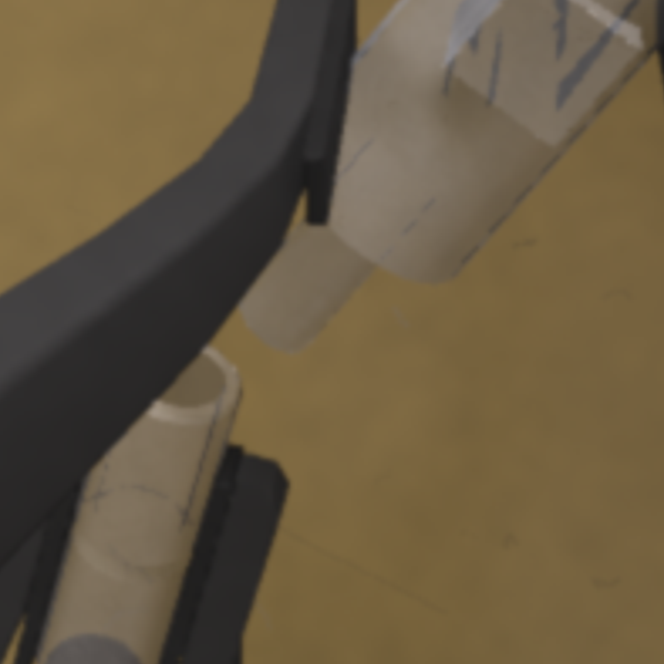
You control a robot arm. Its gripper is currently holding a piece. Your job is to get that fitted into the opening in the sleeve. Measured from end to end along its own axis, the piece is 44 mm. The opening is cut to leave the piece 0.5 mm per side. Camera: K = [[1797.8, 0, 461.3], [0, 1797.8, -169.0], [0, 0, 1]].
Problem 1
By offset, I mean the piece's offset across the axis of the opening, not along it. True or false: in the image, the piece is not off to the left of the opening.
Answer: True

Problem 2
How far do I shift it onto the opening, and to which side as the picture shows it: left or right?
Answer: 5.7 mm to the left

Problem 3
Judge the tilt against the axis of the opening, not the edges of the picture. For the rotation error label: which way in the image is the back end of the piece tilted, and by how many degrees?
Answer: Right, 20.9°

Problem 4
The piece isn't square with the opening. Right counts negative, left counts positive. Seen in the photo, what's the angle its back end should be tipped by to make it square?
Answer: 20.9°
